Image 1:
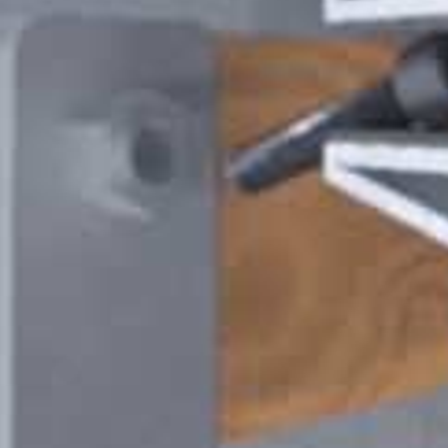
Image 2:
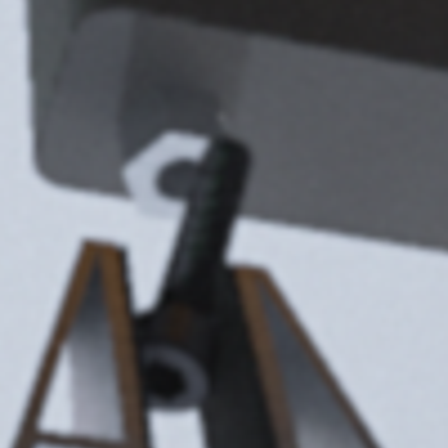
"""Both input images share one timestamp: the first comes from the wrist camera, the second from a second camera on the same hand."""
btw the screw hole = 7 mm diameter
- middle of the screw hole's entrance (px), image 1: [157, 154]
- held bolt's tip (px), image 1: [246, 171]
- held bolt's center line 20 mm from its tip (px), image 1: [353, 121]
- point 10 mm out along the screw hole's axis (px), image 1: [207, 158]
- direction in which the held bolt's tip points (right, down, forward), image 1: [-0.66, 0.33, 0.68]
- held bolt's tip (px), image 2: [227, 156]
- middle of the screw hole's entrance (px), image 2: [182, 180]
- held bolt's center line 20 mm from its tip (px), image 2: [196, 264]
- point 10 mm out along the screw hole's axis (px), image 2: [192, 235]
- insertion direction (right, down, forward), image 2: [-0.03, -0.61, 0.79]
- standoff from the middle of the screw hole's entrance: 0.5 cm
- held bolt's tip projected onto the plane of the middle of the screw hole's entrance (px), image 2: [221, 128]
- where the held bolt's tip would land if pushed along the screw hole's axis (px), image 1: [219, 168]
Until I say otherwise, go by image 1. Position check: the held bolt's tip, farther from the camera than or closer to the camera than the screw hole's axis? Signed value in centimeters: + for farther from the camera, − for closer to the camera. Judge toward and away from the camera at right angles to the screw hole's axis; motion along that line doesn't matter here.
0.9
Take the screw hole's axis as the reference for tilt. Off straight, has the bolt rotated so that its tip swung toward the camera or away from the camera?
Away from the camera
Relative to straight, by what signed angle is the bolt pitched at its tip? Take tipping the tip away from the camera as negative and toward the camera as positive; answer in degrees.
-2.8°
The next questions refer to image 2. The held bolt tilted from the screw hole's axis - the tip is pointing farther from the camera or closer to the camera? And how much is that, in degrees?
7.6° farther
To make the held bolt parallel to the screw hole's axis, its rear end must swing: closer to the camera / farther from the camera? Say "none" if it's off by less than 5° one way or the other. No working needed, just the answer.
farther
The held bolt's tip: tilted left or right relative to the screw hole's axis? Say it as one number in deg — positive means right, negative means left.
16.0
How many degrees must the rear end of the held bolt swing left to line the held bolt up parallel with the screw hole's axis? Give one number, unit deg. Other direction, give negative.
-16.0
